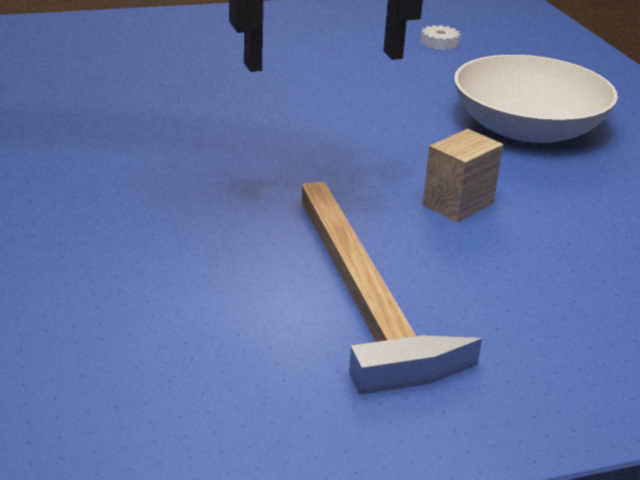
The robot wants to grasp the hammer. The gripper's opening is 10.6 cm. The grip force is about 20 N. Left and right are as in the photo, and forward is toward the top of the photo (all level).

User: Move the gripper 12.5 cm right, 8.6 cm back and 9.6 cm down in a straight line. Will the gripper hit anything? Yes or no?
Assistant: No
